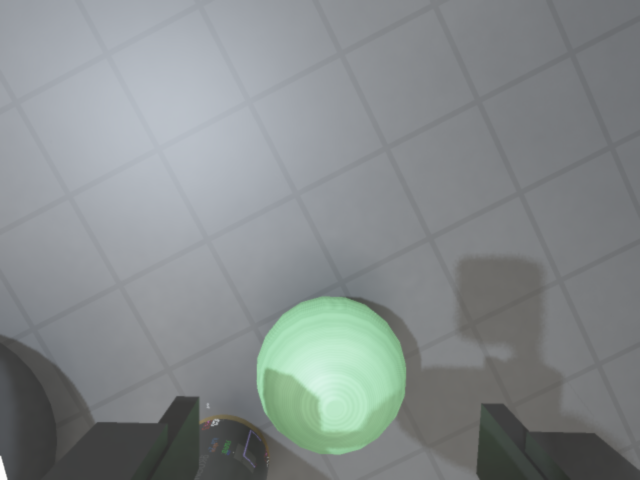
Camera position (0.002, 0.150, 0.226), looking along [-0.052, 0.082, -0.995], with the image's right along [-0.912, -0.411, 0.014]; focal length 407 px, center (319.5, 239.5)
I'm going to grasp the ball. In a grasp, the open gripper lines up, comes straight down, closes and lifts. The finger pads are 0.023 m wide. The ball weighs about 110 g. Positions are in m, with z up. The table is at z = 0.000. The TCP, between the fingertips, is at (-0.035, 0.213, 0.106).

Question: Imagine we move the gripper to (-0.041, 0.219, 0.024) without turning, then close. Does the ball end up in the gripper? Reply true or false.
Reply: true

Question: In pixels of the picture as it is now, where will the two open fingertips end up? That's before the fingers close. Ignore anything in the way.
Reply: (252, 356) and (420, 361)

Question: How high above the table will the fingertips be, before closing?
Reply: 0.024 m
